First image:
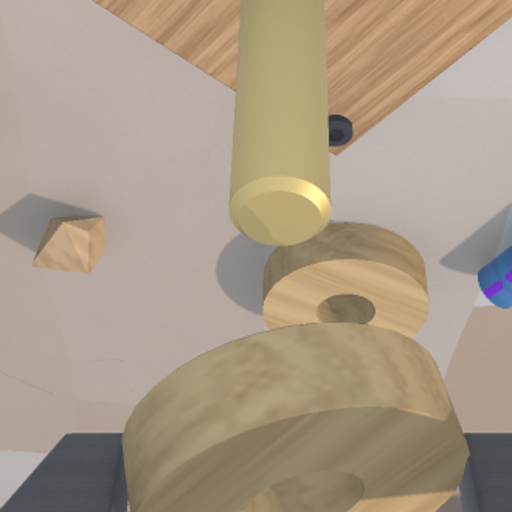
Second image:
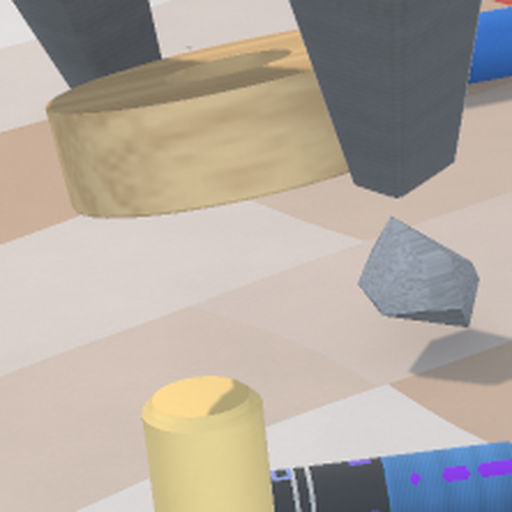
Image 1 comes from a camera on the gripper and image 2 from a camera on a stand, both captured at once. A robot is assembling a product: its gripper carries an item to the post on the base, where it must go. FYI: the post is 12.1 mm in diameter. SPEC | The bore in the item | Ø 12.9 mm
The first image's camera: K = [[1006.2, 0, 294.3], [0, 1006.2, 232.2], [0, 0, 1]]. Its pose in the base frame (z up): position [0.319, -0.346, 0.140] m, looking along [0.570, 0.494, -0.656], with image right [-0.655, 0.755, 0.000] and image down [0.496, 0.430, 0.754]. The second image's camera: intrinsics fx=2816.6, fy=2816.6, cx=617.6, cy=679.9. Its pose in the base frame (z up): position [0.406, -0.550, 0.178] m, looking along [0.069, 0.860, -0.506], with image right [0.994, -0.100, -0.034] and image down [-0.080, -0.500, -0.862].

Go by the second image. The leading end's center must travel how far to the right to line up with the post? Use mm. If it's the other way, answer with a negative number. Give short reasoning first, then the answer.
Leading end at (252, 167), post at (200, 396)
Gap along the axis ≈ 20.9 mm
Pushed straight on, it lands at (272, 363)
Its miss has a component of 75.0 px to the right
Scale that way ≈ 9.97 px/mm
Offset = 75.0 / 9.97 = 7.5 mm
So: -7.5

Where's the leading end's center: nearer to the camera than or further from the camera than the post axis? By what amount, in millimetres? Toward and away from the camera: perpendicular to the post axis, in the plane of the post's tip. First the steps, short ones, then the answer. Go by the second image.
The second image: leading end at (252, 167), post at (200, 396)
The first image: leading end at (284, 419), post at (279, 219)
Let g be the gap along the axis, d the offset away from the second image's camera, and s the offset to the right in the second image
s ≈ 7.5 mm
In the second image it looks 21.7 mm out along the axis: 0.91 g + 0.41 d - 0.01 s = 21.7
In the first image it looks 0.8 mm across the axis (right is positive): 0.81 d - 0.59 s = 0.8
Solving: g = 21.0 mm, d = 6.5 mm
So: 6.5 mm further

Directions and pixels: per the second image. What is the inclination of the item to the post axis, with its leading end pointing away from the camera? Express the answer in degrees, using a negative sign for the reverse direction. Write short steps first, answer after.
If it were straight, the item would be seen about 70° from end-on
It's seen about 81° from end-on
Its tail end leans 81 - 70 = 11° further from the camera, so its leading end points nearer to the camera
So: -11

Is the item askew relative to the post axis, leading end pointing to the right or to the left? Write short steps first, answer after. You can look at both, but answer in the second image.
Leading end at (252, 167)
10 mm back along its center line: (227, 66)
If it were straight, that would be at (241, 69)
The difference has a component of 13.9 px to the left
At about 10.38 px/mm, that's 13.9 / 10.38 = 1.3 mm
Its tail end leans asin(1.3 / 10) = 7° that way, so its leading end points to the right
So: Right
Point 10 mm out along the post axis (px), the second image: (189, 303)
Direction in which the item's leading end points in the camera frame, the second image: [0.19, 0.91, 0.35]
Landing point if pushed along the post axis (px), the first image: (285, 272)

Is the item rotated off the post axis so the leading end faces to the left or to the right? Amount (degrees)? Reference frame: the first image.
13° left

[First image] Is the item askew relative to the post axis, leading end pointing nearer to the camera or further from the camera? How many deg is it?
0°
